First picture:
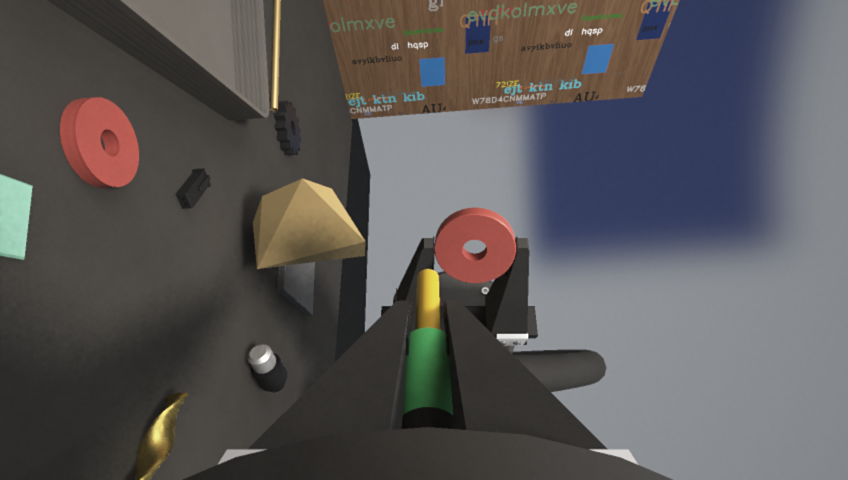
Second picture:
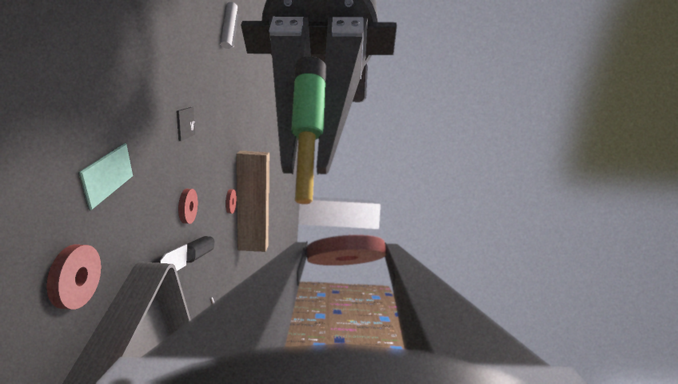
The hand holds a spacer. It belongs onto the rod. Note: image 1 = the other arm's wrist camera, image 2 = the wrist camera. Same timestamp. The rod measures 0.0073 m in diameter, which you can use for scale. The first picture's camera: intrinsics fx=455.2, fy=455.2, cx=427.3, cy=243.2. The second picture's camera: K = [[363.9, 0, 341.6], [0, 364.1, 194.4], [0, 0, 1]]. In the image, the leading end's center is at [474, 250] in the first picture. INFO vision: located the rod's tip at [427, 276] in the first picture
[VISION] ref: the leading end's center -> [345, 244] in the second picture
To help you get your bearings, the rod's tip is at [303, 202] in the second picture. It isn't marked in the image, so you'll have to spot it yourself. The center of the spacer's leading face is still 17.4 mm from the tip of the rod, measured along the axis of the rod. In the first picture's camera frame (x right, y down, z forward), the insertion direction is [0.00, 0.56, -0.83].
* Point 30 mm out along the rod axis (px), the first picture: [427, 229]
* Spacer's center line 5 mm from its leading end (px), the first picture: [474, 243]
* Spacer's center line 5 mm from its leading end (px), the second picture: [346, 257]
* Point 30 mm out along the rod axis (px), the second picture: [299, 277]
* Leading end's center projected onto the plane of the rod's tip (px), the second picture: [346, 202]
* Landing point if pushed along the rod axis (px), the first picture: [479, 279]
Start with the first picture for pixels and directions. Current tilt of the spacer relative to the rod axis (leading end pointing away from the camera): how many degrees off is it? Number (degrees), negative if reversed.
-3
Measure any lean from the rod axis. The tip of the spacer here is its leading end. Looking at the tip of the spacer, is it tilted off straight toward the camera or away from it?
Toward
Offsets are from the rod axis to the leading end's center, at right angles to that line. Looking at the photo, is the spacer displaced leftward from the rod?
No
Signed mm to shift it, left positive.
17 mm
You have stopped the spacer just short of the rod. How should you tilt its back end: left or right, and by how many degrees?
Left, 5°
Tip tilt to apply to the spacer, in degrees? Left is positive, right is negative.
-5°
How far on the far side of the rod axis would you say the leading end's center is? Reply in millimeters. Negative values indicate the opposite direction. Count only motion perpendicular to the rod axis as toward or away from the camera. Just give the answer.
3
